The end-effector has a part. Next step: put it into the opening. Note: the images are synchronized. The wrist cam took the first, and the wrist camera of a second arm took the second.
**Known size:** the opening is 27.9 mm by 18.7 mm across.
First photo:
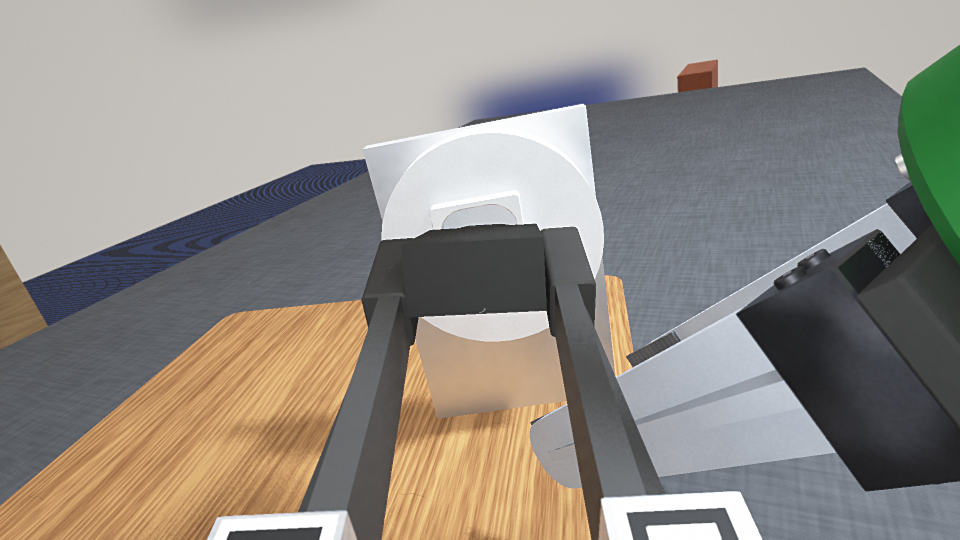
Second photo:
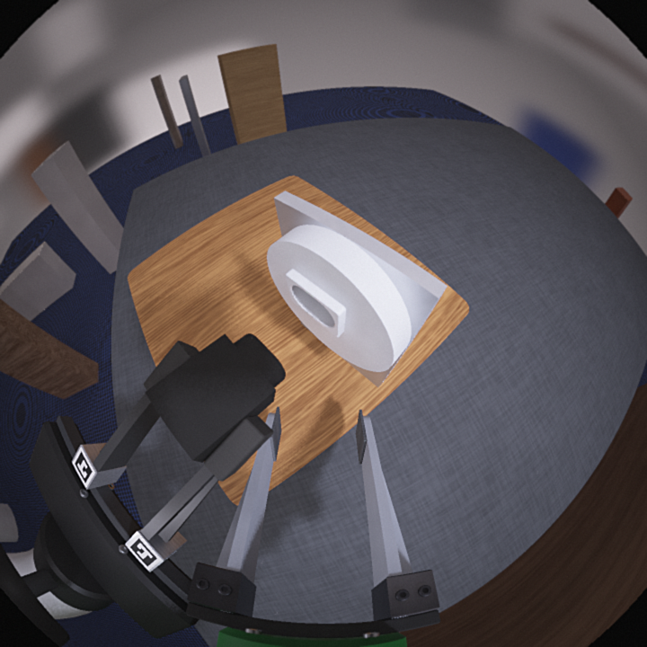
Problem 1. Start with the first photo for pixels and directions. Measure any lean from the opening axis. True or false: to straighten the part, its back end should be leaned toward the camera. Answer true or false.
false

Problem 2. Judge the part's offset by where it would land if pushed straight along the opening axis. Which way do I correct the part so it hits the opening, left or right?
left

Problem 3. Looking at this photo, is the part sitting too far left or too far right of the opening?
It's sitting too far right.

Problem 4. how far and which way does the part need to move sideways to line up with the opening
2.7 mm left

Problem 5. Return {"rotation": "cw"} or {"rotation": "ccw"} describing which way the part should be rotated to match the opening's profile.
{"rotation": "ccw"}

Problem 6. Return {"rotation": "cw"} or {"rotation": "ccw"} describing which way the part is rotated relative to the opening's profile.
{"rotation": "cw"}

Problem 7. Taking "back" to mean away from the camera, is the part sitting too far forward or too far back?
too far forward

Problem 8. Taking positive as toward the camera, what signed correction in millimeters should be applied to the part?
-5.5 mm

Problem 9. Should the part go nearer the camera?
No

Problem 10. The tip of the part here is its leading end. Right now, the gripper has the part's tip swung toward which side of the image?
Right

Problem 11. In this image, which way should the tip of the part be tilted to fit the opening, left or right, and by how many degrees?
Left, 3 degrees

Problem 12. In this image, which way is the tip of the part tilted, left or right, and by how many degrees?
Right, 3 degrees
